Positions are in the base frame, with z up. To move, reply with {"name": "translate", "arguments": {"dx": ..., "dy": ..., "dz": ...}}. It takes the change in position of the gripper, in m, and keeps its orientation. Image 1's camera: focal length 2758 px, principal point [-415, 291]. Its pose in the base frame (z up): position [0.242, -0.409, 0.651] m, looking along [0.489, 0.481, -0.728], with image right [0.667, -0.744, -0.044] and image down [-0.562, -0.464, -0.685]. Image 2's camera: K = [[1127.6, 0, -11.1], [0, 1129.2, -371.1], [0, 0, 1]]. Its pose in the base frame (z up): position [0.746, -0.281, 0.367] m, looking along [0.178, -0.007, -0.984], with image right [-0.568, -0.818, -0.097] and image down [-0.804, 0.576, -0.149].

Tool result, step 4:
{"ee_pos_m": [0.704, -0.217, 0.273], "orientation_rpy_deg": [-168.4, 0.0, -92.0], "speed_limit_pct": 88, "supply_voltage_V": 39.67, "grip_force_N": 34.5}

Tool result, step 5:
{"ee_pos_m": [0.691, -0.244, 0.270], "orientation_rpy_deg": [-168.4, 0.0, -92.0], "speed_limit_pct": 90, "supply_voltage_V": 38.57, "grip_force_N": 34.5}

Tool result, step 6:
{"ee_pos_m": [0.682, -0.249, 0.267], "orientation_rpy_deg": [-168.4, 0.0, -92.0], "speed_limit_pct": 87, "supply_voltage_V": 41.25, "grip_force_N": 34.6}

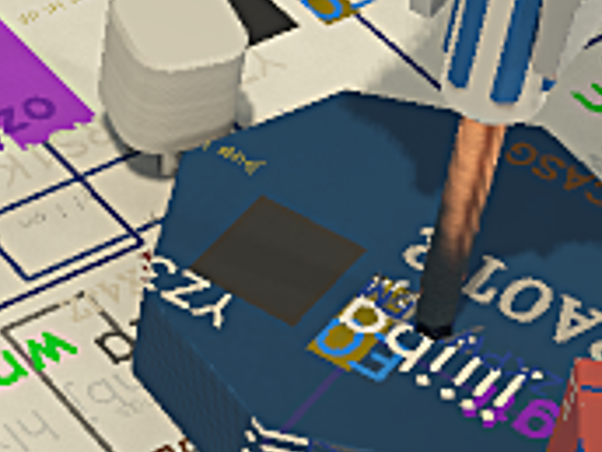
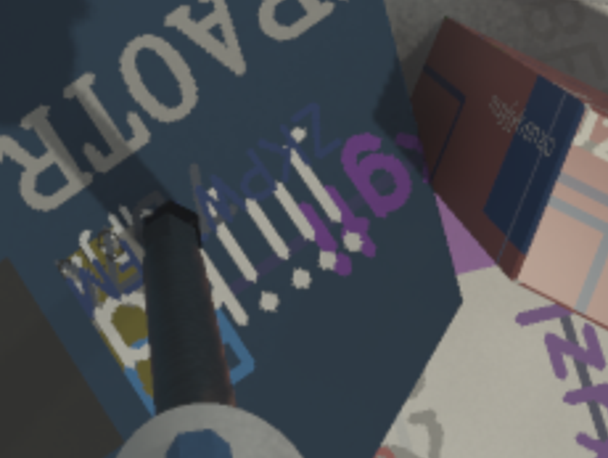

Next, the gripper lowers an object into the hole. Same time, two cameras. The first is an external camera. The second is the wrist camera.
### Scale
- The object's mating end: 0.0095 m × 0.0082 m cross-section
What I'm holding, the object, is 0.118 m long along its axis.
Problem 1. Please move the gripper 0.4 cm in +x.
{"name": "translate", "arguments": {"dx": 0.004, "dy": 0.000, "dz": 0.000}}
